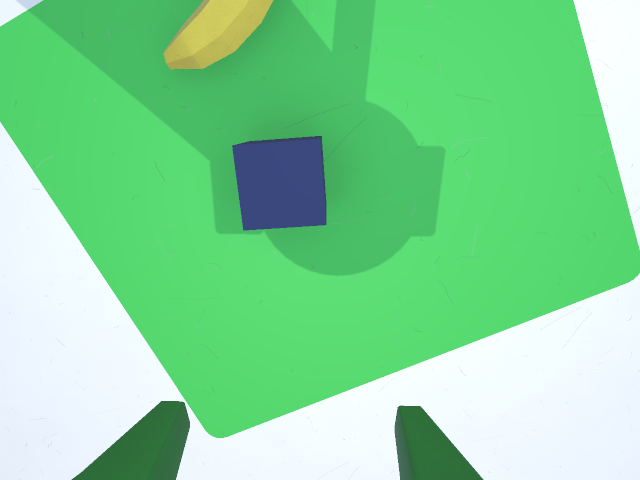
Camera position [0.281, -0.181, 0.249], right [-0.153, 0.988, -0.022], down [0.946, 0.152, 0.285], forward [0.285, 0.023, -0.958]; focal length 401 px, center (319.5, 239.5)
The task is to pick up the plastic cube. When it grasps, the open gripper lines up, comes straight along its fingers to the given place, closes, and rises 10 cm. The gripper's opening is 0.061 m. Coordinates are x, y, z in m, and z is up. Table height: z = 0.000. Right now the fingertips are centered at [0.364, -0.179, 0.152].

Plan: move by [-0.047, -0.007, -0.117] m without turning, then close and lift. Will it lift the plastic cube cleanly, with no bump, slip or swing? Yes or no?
No
